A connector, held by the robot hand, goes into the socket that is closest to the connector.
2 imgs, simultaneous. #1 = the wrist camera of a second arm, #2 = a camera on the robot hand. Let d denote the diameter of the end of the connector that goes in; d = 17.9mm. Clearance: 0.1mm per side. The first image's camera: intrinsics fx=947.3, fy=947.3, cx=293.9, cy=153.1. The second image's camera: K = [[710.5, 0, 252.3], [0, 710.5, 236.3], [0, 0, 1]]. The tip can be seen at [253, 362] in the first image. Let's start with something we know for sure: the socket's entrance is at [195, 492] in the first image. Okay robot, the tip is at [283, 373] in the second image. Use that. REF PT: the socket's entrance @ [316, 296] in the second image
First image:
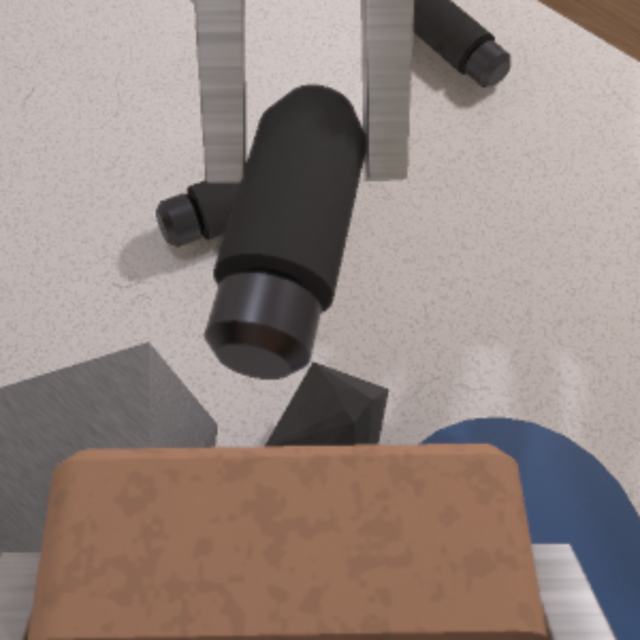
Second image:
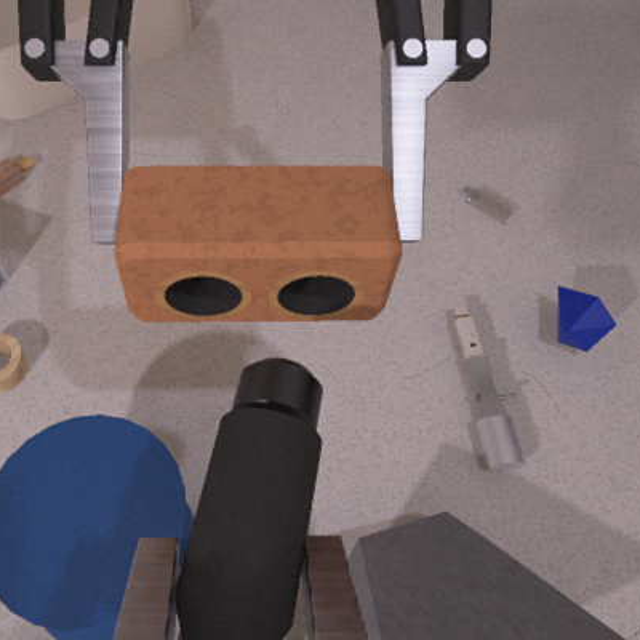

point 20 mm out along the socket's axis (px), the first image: [201, 369]
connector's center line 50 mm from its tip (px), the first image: [315, 124]
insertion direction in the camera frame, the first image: [0.02, 0.76, -0.65]
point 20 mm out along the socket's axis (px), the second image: [322, 375]
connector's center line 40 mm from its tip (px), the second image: [241, 568]
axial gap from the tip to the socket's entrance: 20.2 mm
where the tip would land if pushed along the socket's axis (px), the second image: [280, 292]
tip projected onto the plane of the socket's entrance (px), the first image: [251, 486]
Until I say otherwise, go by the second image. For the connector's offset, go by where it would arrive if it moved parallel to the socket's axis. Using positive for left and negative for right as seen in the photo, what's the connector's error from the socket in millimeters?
+8.2 mm
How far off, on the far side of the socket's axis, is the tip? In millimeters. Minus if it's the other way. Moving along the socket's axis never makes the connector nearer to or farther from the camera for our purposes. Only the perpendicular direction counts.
-2.7
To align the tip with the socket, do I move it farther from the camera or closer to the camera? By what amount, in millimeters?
farther, 2.7 mm
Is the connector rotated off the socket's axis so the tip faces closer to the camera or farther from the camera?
farther
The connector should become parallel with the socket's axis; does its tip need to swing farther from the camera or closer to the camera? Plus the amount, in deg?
closer, 5°
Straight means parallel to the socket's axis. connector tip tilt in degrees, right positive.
13
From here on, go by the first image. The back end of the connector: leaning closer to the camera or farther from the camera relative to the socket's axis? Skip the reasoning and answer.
closer
